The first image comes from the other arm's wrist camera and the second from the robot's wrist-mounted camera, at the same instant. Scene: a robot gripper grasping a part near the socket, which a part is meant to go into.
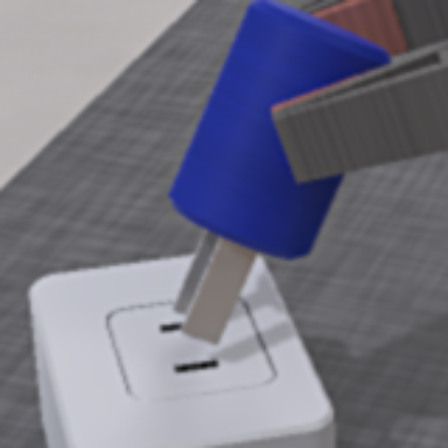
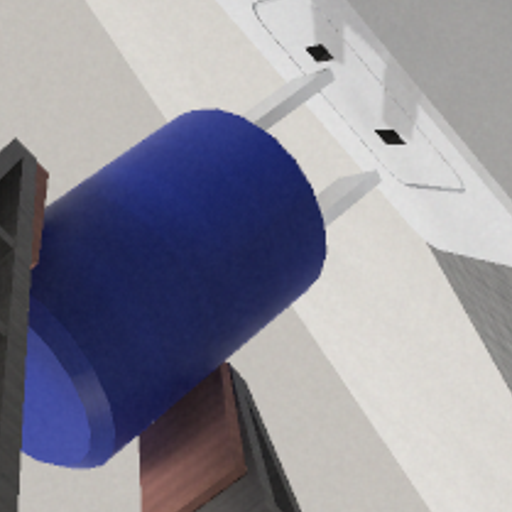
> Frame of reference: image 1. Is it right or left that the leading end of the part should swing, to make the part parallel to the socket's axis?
right

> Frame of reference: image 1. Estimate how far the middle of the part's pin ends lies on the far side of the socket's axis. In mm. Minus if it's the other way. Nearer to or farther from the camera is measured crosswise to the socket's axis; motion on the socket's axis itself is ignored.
-1

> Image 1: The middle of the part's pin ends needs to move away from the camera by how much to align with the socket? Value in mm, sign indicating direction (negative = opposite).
1

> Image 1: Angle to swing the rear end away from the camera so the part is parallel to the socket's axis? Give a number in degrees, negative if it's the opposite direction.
-18

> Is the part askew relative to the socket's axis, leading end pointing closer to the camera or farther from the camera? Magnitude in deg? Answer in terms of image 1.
18° closer

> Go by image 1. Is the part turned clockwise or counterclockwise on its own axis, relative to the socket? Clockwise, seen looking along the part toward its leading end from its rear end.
clockwise

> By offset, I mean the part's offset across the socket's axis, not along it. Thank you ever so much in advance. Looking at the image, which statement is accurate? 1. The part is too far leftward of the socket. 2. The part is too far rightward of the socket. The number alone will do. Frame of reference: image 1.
2
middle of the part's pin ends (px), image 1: [193, 328]
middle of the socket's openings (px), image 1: [189, 346]
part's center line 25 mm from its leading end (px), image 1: [255, 185]
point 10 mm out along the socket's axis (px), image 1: [186, 292]
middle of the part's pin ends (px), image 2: [338, 128]
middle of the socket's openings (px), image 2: [355, 95]
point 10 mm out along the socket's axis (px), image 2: [292, 157]
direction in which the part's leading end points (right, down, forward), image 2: [0.66, -0.57, 0.49]
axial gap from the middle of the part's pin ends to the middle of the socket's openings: 4 mm
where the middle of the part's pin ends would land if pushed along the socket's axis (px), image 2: [364, 104]
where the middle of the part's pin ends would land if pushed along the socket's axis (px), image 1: [194, 349]
